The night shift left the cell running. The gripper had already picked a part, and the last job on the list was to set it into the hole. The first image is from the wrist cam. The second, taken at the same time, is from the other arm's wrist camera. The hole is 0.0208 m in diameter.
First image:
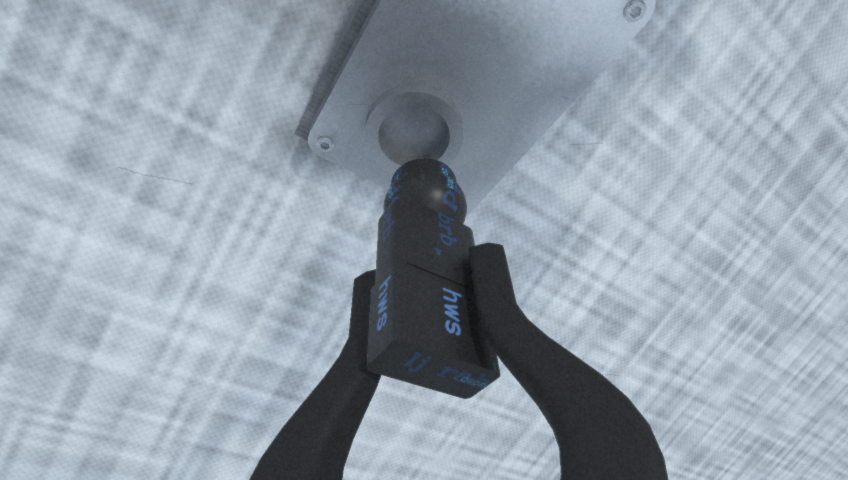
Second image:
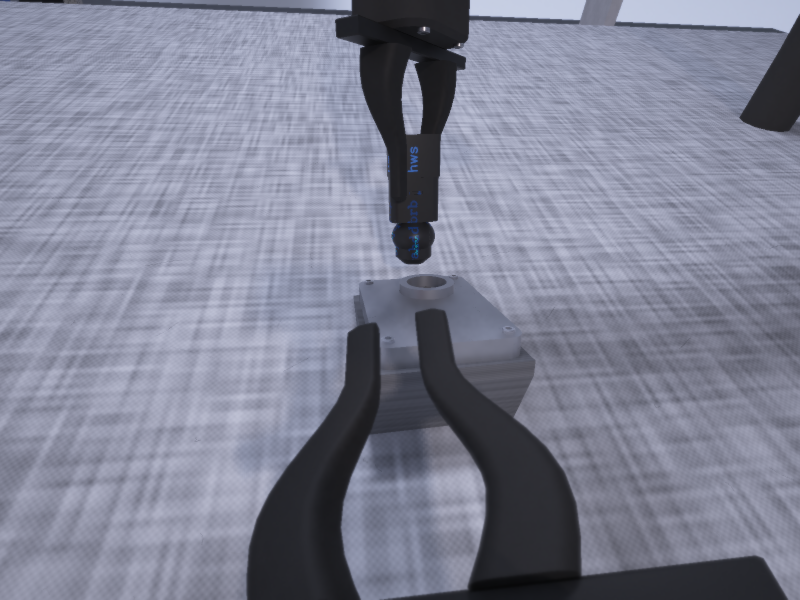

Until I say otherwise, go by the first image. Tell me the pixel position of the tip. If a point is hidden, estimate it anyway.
(423, 178)
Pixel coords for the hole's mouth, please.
(414, 138)
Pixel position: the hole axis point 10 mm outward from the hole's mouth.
(414, 157)
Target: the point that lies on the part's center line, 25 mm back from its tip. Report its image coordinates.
(426, 238)
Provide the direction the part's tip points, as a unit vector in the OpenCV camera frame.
[-0.04, -0.69, 0.72]
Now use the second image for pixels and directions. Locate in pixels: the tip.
(413, 261)
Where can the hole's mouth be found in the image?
(426, 281)
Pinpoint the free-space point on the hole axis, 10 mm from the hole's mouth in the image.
(426, 263)
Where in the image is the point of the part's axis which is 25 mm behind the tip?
(413, 213)
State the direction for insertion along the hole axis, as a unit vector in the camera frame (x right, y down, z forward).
[0.01, 0.94, 0.34]
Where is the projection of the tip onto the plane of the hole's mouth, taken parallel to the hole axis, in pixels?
(413, 279)
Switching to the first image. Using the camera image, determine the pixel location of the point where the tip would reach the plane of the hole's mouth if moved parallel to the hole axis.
(422, 159)
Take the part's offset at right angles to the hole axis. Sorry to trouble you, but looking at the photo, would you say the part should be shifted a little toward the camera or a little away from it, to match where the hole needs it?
toward
